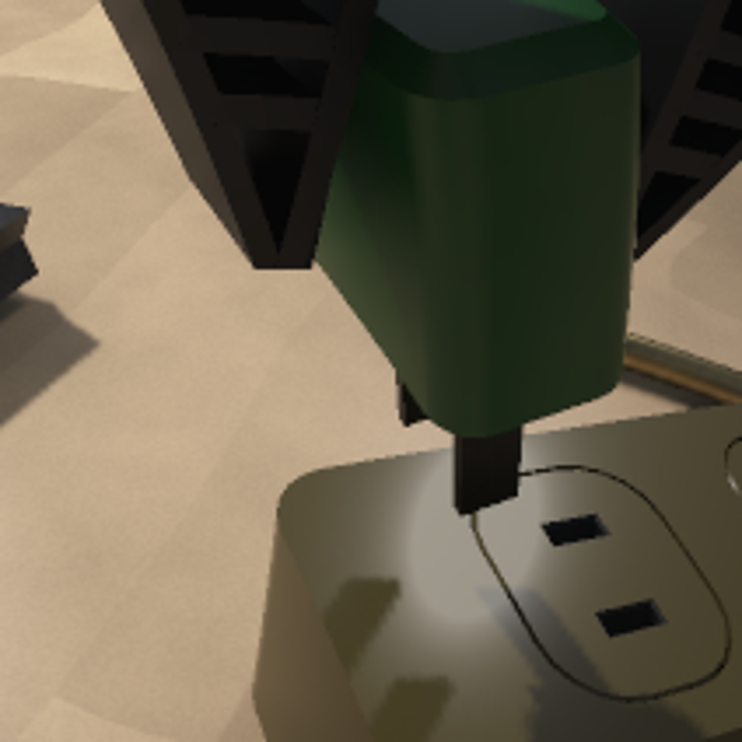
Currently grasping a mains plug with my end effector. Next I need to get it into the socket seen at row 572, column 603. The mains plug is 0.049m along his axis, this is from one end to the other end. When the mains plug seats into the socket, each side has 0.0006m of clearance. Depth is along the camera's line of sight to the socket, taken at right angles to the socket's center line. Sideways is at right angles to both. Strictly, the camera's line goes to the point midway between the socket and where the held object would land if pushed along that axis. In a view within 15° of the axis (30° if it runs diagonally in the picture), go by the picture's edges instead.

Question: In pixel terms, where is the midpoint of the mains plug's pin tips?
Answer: (456, 458)

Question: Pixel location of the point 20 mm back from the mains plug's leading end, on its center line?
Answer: (453, 294)

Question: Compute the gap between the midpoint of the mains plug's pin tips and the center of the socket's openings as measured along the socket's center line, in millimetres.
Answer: 11.7

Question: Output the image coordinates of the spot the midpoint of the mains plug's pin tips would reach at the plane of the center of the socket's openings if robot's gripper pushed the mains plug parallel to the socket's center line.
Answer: (434, 541)

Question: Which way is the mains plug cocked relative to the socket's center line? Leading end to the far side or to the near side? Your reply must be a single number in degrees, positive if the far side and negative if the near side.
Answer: 10

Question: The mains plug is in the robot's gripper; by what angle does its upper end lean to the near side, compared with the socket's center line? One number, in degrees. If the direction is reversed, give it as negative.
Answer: 10

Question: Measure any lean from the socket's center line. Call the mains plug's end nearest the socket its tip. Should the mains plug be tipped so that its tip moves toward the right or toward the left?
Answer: Its tip should move toward the left.

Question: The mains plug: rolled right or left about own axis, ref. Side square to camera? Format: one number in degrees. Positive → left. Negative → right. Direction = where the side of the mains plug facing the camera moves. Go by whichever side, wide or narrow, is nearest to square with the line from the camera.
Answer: -27

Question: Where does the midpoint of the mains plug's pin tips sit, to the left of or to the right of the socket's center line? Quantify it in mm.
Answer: 18.5 mm left

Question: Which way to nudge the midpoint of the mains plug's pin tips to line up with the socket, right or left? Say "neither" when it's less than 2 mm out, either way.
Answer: Right
